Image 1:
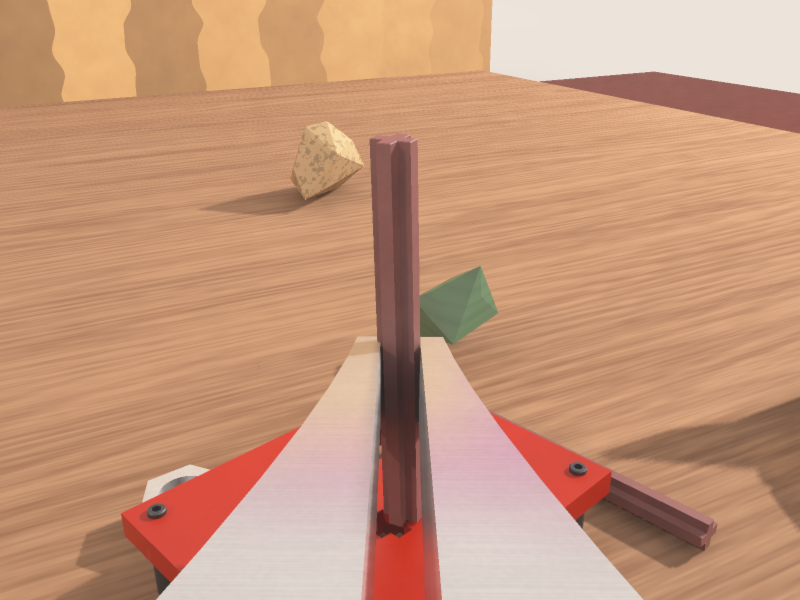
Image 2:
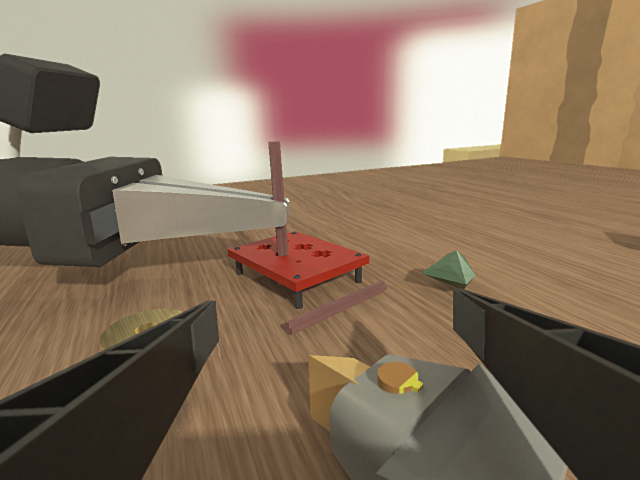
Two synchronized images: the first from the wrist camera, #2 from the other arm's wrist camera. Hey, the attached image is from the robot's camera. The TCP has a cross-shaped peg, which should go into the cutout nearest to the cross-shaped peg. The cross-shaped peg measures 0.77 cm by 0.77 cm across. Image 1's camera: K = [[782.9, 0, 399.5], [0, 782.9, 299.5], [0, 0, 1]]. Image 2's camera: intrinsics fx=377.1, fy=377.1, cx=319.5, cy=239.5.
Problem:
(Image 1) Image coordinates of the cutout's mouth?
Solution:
(390, 523)
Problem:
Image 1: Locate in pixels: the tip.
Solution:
(403, 514)
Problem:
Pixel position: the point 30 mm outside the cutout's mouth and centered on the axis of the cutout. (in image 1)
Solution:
(388, 398)
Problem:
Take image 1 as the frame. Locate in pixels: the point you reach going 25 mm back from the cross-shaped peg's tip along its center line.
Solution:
(400, 413)
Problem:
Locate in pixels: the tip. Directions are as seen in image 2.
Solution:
(283, 254)
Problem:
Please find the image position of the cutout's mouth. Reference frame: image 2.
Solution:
(280, 253)
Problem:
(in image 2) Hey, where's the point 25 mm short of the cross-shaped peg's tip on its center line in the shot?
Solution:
(280, 221)
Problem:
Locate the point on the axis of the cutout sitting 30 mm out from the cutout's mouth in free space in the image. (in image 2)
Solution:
(277, 214)
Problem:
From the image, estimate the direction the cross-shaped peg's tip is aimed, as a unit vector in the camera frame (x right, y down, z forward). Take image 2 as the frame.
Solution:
[0.05, 0.95, 0.30]
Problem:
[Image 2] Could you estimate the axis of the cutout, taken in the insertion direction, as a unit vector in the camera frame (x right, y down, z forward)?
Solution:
[0.03, 0.95, 0.31]
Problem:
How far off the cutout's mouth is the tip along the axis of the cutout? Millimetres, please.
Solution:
0.2 mm
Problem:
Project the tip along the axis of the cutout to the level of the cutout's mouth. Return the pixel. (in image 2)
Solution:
(283, 255)
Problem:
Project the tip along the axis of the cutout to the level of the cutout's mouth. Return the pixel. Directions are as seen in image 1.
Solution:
(403, 515)
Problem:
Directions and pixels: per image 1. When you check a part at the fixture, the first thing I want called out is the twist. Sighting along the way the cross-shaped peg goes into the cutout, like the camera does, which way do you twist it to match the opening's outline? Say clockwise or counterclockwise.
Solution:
clockwise
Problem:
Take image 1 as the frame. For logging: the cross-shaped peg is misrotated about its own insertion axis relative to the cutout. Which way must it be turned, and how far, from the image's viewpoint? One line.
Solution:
clockwise 19.3 degrees
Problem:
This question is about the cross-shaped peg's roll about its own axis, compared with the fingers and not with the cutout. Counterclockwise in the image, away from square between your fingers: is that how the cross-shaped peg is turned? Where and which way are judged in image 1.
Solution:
No
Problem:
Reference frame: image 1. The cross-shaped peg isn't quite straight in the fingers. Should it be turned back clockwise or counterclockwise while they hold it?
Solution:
It should be turned back counterclockwise, 26.3 degrees.
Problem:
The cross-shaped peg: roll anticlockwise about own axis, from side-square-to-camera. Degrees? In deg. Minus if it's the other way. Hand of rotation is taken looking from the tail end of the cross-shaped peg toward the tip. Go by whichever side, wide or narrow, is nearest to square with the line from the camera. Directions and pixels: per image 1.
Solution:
-27.1
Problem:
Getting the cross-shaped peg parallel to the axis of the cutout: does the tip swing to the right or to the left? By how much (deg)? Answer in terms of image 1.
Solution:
0.9° left
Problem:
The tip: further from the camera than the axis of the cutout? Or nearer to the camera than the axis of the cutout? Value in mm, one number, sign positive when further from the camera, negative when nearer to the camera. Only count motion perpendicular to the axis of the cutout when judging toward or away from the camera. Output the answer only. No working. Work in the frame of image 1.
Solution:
2.5
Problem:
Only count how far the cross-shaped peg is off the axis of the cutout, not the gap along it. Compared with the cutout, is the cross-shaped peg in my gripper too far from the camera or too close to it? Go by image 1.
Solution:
It's too far from the camera.
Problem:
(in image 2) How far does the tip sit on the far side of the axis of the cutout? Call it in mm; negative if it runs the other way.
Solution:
-3.0
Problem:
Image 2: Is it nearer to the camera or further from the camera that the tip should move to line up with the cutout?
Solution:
further
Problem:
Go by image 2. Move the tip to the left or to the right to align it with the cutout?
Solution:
left
